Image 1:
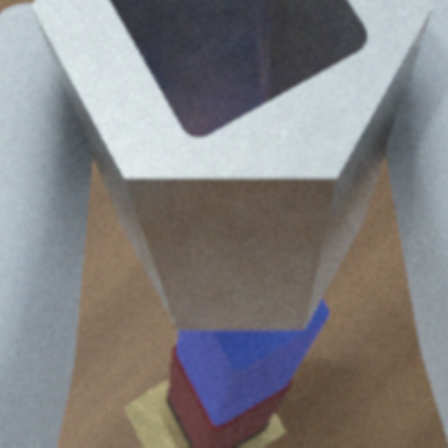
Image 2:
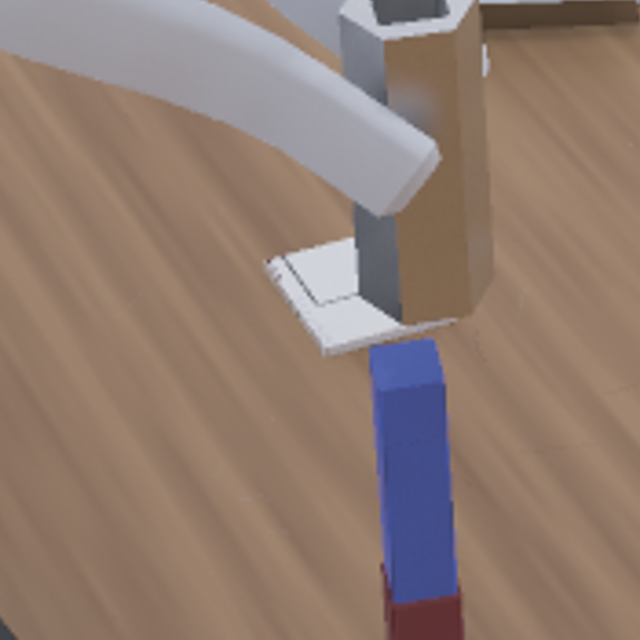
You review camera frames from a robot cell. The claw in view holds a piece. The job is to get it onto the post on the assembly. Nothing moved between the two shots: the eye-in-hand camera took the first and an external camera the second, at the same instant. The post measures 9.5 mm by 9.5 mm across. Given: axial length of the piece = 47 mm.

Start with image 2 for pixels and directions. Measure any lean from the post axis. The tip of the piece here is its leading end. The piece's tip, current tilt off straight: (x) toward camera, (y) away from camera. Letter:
x
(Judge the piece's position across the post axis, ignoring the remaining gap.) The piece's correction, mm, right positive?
-4 mm
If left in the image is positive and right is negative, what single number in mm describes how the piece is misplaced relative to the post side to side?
-4 mm
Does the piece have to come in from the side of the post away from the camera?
Yes
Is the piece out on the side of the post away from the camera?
Yes
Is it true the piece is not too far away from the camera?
No
